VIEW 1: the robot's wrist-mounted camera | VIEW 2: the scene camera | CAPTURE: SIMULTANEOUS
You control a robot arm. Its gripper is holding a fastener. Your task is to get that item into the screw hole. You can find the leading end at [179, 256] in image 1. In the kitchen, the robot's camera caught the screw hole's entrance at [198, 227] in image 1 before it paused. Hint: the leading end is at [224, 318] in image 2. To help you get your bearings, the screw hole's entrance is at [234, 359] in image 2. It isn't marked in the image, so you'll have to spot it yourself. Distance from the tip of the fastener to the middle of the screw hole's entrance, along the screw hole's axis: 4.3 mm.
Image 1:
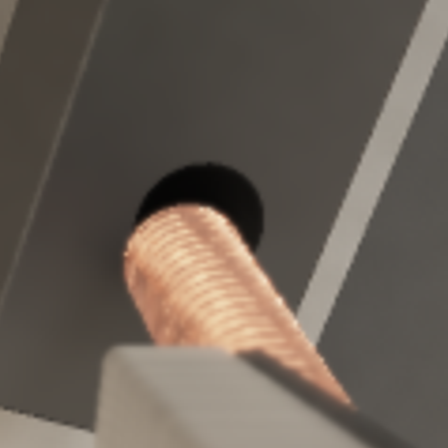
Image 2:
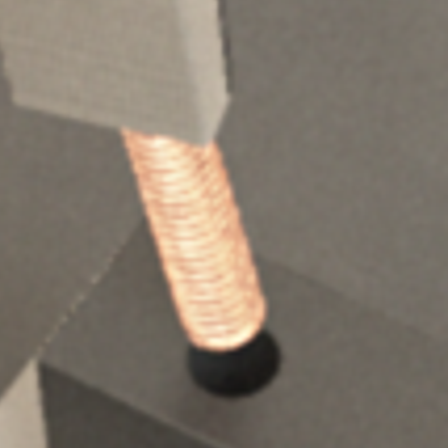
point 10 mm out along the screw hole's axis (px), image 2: [231, 309]
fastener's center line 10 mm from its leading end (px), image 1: [204, 299]
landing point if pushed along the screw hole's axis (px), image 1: [168, 246]
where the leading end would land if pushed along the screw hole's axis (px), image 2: [225, 339]
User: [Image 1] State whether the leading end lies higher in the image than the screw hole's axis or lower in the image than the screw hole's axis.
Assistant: lower
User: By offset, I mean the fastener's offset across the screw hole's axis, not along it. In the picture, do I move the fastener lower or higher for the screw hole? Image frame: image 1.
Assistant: Move it higher in the picture.
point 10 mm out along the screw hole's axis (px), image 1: [228, 248]
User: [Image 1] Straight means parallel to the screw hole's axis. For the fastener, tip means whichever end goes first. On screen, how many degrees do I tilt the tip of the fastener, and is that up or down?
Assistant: 10°, down
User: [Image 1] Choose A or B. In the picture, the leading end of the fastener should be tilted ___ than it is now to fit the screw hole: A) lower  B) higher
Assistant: A
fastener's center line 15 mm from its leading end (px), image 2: [199, 235]
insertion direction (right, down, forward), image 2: [-0.01, 0.62, 0.78]
